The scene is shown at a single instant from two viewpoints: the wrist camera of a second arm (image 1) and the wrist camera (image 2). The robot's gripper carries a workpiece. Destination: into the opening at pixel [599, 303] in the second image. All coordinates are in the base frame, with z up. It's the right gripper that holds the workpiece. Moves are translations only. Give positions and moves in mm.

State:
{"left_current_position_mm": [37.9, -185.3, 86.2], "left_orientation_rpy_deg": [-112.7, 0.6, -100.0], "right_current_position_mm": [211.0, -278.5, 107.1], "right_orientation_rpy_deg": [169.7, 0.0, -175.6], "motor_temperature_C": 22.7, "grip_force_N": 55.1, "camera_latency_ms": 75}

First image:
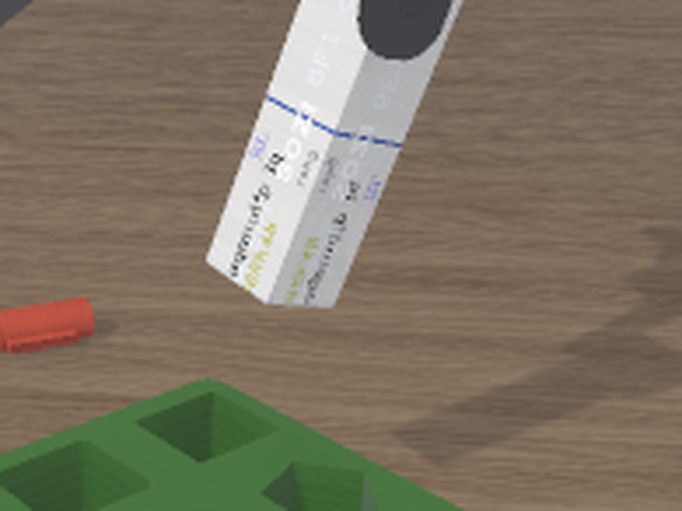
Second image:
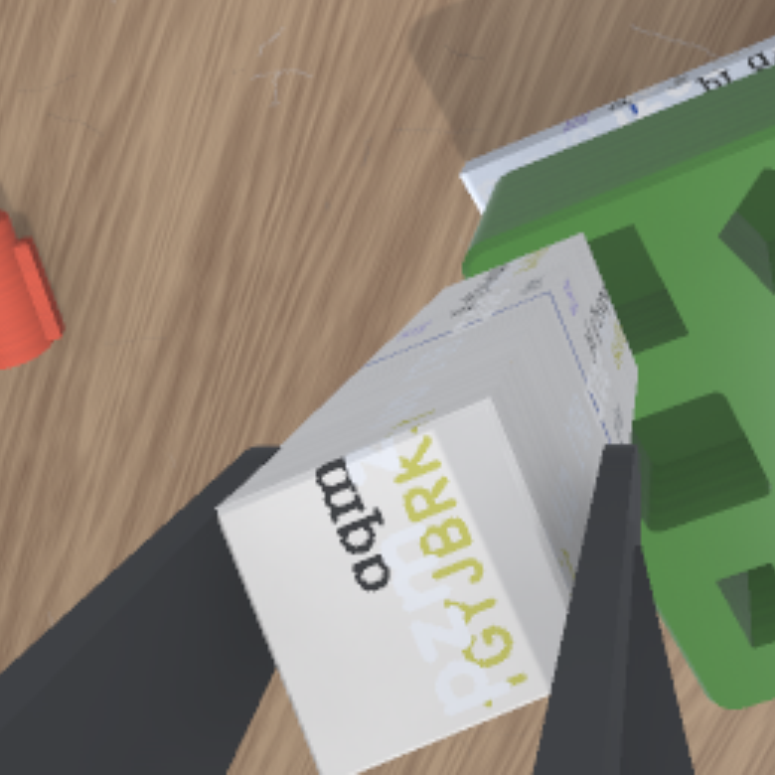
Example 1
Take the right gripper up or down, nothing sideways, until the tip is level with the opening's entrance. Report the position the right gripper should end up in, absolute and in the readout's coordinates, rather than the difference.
[211.0, -278.5, 79.4]
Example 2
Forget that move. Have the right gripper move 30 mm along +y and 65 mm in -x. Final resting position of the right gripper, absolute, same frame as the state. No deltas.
[146.0, -248.5, 107.1]
